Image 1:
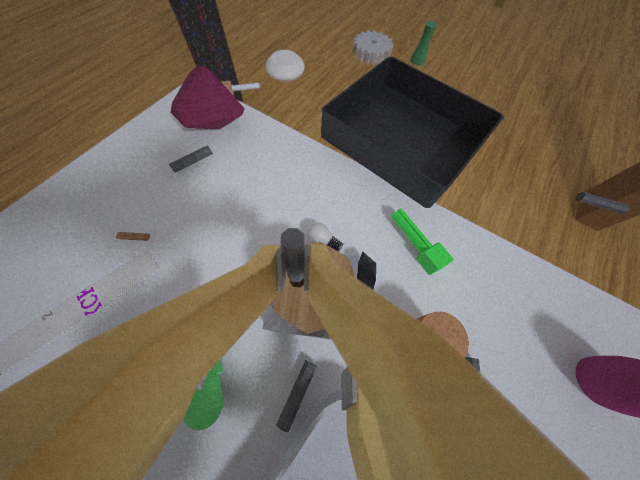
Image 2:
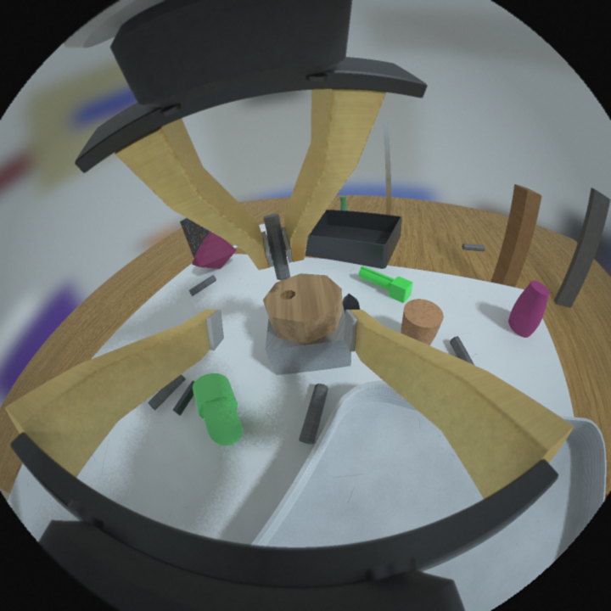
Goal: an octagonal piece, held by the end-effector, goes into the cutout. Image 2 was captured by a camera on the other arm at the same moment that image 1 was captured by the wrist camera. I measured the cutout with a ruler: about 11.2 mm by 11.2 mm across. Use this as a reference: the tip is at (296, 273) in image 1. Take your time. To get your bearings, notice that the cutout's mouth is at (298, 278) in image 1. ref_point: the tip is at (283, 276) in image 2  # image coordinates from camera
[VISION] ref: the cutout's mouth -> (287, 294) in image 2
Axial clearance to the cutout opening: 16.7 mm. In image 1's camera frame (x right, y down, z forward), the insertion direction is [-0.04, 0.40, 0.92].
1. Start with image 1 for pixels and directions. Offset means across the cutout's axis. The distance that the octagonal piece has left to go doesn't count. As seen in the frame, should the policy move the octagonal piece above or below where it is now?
Above

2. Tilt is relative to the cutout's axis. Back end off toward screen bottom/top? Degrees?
Toward screen top, 4.6°

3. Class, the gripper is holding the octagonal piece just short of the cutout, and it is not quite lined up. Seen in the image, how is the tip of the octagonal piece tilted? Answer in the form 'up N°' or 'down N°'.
down 4.6°

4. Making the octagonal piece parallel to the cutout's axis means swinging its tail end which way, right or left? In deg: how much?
left, 0.9 degrees

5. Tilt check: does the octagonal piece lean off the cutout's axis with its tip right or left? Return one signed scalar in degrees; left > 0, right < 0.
0.9
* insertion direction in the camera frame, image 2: [0.14, 0.76, 0.63]
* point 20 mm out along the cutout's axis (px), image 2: (282, 271)
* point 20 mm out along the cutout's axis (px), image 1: (296, 270)
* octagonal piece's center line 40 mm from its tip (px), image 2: (272, 221)
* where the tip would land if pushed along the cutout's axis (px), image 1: (297, 280)
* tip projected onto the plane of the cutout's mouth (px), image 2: (287, 295)
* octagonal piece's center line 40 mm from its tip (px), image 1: (292, 242)
